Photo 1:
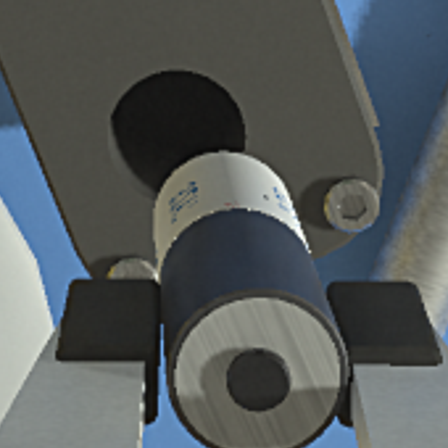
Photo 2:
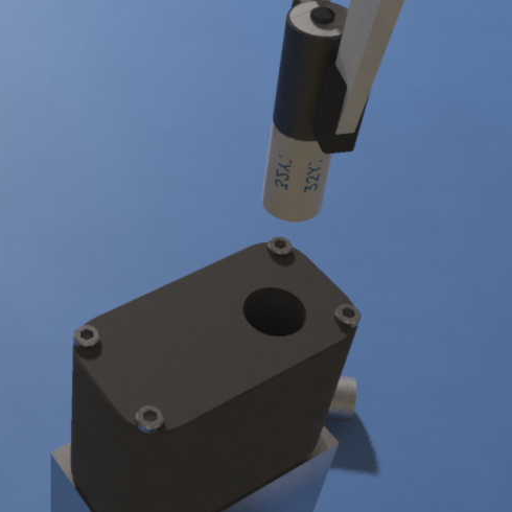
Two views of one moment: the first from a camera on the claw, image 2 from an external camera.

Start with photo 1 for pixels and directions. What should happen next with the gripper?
Swing the grasped battery's back end 2° to the left and 2° toward the bottom of the picture, pivoting on its tip. Move the grasped battery 5.0 mm to the left. Then push it straight in.

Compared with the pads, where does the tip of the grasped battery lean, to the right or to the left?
left
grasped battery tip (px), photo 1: (223, 219)
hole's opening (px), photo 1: (176, 137)
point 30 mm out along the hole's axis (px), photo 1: (174, 207)
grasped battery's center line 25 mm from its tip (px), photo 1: (238, 287)
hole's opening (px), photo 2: (274, 311)
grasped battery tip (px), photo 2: (291, 202)
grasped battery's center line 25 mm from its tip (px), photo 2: (305, 117)
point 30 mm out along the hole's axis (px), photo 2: (295, 230)
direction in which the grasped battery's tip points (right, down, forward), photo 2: [-0.02, 0.69, 0.72]
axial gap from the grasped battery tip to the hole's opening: 34.2 mm
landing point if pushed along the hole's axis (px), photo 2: (269, 296)
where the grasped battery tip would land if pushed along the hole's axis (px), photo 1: (218, 138)
